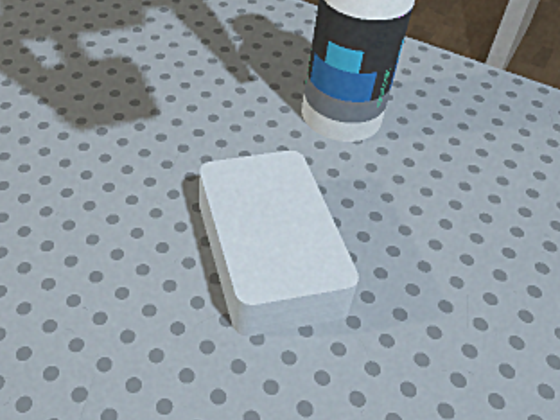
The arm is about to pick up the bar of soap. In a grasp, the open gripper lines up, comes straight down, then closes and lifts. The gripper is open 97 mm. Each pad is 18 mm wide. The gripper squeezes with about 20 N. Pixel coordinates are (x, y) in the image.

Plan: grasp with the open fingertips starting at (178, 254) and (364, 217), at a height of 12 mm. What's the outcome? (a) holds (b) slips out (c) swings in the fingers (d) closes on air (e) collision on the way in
a
